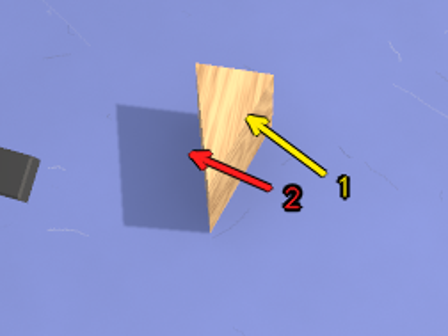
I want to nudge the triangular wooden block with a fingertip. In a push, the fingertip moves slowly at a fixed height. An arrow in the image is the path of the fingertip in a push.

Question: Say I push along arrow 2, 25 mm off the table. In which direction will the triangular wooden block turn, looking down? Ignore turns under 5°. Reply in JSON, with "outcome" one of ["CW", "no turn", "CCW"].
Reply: {"outcome": "CW"}
